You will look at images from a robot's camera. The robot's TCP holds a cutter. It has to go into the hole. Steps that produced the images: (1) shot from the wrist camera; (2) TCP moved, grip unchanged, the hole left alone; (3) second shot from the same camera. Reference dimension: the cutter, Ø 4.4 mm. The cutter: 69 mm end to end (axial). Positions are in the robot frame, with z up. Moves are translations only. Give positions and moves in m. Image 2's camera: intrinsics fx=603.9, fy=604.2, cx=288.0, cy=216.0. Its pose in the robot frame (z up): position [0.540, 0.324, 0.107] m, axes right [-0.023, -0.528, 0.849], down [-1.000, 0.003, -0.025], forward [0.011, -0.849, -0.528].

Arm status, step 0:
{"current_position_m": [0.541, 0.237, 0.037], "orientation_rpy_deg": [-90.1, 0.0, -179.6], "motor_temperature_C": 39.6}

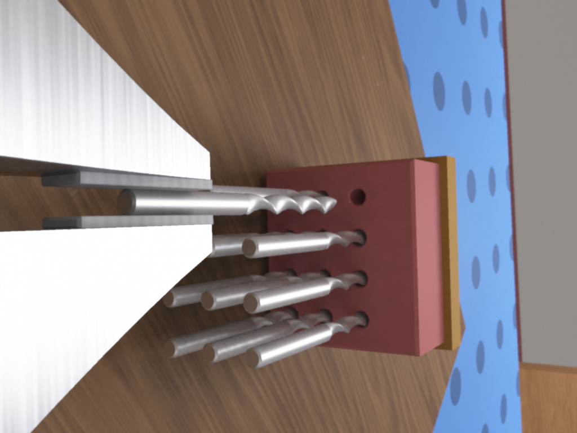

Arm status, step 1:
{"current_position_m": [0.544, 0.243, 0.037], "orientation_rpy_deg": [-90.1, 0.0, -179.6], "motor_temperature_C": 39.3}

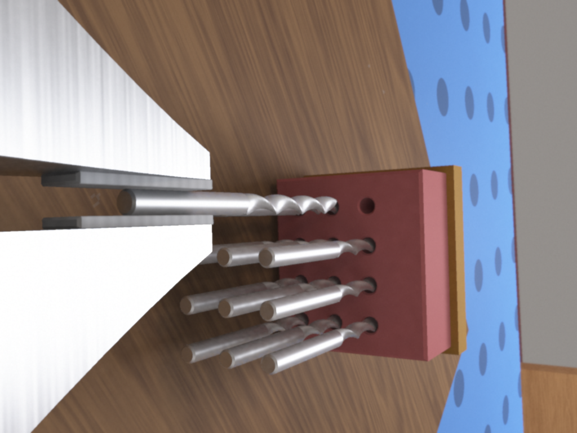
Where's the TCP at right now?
[0.544, 0.243, 0.037]
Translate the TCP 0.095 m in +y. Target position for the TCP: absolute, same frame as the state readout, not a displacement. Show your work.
Now at [0.544, 0.243, 0.037]
Move by [0.000, 0.095, 0.000]
x: 0.544 + 0.000 = 0.544
y: 0.243 + 0.095 = 0.338
z: 0.037 + 0.000 = 0.037
So: [0.544, 0.338, 0.037]
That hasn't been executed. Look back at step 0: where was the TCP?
[0.541, 0.237, 0.037]
